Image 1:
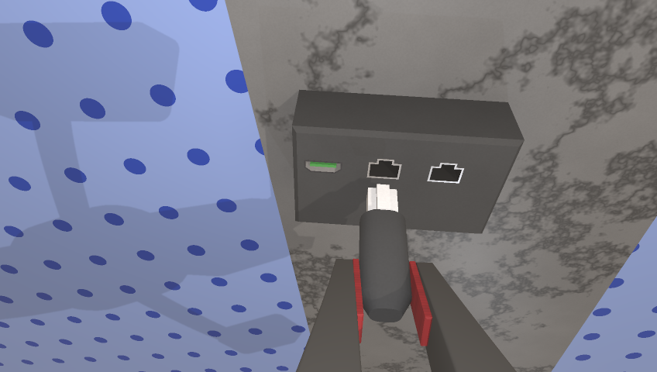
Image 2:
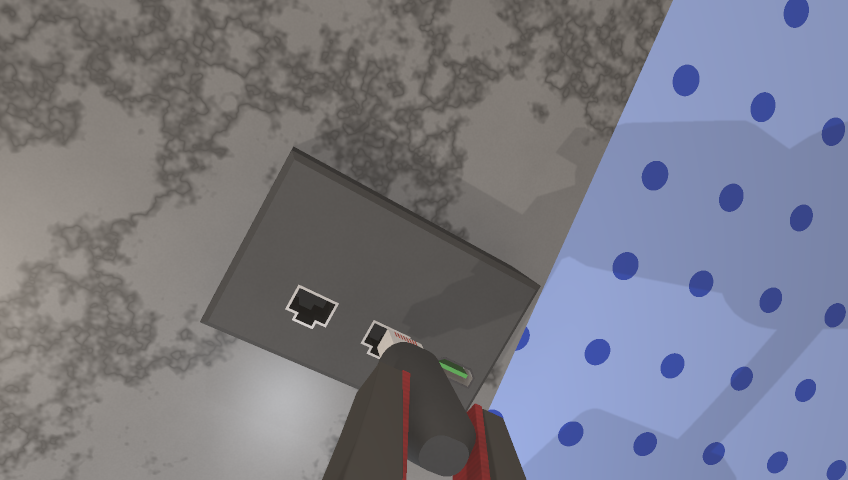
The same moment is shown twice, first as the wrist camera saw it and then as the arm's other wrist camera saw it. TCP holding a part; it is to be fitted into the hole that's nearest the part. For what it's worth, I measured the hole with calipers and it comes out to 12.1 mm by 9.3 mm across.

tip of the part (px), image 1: (381, 193)
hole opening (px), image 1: (384, 170)
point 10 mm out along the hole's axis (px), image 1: (384, 187)
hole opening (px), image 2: (385, 340)
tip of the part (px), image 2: (399, 345)
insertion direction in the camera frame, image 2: [-0.21, -0.21, 0.96]
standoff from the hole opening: 0.0104 m
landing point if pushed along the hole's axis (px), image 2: (393, 332)
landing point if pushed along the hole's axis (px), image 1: (380, 176)
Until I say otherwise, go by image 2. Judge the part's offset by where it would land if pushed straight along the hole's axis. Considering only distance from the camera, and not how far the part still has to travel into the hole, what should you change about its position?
Move it farther from the camera
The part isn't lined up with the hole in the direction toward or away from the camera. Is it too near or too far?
Too near
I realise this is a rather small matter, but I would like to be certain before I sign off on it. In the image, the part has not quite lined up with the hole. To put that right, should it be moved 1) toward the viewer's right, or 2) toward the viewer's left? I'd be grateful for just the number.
2
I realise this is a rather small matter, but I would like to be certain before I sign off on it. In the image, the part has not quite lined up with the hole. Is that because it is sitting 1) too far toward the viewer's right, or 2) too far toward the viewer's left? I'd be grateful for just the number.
1
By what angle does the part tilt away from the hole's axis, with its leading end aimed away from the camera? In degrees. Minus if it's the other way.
-1
